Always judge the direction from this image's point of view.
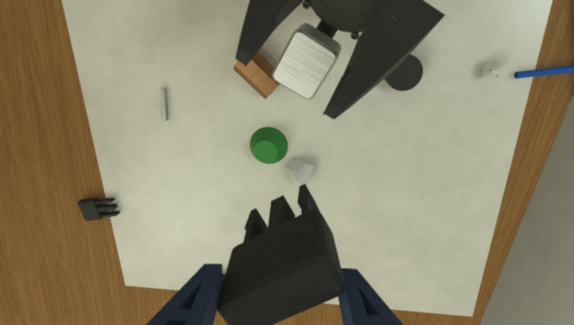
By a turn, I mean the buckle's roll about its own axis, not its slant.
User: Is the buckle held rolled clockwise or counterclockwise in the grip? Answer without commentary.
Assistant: Counterclockwise
